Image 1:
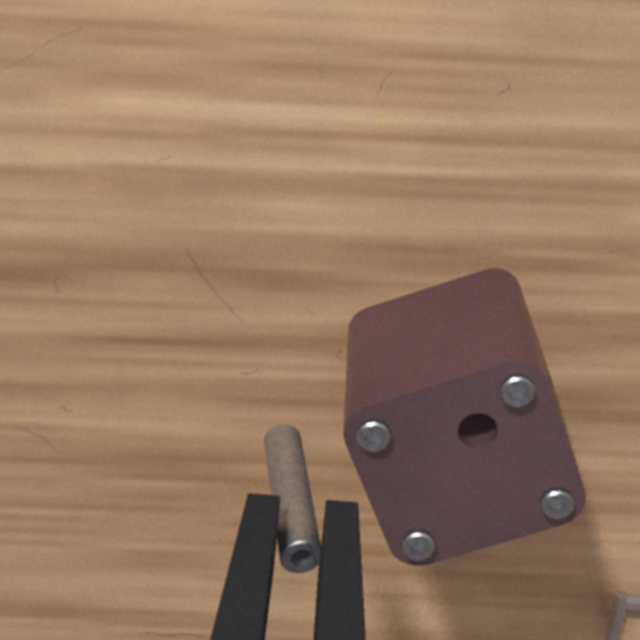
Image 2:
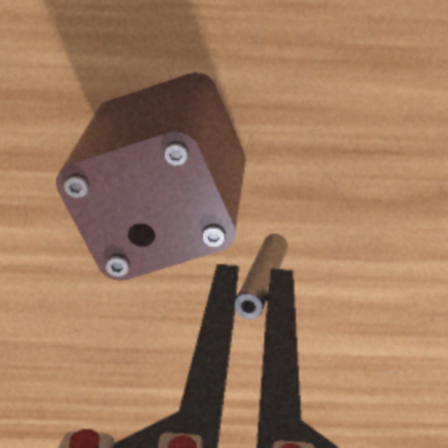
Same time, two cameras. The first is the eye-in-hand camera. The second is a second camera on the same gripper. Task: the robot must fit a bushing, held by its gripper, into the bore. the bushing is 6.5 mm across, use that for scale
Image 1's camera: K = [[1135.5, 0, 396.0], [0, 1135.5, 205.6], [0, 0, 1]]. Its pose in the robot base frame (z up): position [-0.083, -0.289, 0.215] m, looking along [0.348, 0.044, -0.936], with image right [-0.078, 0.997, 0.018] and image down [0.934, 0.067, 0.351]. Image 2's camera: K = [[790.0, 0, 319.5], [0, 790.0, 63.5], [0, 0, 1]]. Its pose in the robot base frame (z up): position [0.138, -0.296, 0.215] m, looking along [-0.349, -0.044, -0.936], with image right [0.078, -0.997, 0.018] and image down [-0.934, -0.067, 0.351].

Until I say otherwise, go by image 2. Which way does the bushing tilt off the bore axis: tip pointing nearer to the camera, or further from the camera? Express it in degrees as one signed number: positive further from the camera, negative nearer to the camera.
4
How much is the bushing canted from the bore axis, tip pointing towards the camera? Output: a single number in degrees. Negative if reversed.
-4
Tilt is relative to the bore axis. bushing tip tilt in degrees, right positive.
11
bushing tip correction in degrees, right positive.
-11
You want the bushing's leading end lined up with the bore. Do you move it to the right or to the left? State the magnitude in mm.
left, 33.8 mm
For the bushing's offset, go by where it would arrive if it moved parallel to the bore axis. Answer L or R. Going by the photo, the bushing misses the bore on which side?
R
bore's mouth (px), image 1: x=477, y=430
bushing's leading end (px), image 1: x=282, y=439
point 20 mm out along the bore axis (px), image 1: x=488, y=497
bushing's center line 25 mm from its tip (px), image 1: x=298, y=540
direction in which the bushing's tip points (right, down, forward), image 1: [-0.19, -0.44, 0.88]
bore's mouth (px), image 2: x=141, y=235
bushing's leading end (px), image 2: x=275, y=245
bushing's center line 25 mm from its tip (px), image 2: x=252, y=297
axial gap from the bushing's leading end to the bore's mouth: 3.8 mm
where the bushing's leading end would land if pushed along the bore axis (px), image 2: x=276, y=236
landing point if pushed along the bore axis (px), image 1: x=284, y=427
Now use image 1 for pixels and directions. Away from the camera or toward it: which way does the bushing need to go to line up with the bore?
away
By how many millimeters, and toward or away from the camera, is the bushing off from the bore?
1.1 mm toward the camera.
